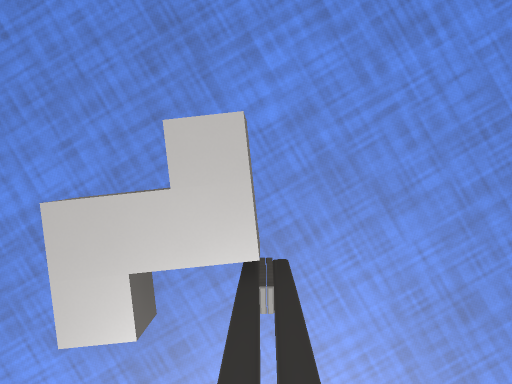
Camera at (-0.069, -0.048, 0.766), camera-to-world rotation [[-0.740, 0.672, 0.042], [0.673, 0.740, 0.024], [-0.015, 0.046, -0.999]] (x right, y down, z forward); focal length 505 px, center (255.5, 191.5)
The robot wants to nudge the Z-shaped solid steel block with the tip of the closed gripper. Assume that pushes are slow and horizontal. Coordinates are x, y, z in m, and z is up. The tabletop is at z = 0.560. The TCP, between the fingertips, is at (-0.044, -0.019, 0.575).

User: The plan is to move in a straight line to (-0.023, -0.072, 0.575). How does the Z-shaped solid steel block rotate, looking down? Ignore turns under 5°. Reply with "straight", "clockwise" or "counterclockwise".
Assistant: counterclockwise

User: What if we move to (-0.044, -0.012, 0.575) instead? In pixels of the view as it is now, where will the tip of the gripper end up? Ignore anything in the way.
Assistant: (277, 282)

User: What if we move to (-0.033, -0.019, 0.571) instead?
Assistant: (244, 287)
